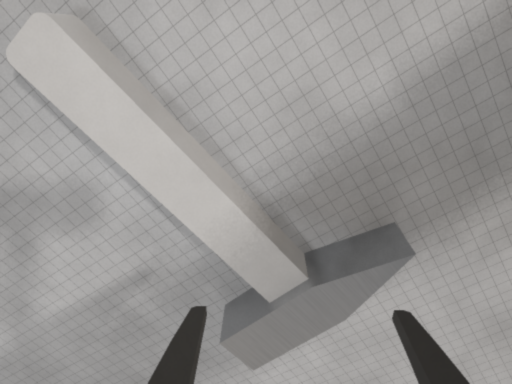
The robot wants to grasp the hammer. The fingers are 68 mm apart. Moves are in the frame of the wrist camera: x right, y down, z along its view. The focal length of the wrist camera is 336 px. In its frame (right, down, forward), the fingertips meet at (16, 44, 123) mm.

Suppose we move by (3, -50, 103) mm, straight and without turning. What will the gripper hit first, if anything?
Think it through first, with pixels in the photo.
Path of the gripper's tip: (299, 312) to (283, 183)
Height above the table: 80 mm to -34 mm
After 58 mm, a finger hits the hammer at (223, 230).
Answer: The hammer

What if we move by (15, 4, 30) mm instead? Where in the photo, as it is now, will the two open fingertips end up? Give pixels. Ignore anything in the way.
(249, 295) and (398, 298)

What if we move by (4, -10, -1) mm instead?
(217, 285) and (406, 288)

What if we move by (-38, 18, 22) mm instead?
(125, 334) and (282, 338)

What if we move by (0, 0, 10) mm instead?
(210, 301) and (382, 305)

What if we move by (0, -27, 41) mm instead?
(218, 225) and (358, 228)
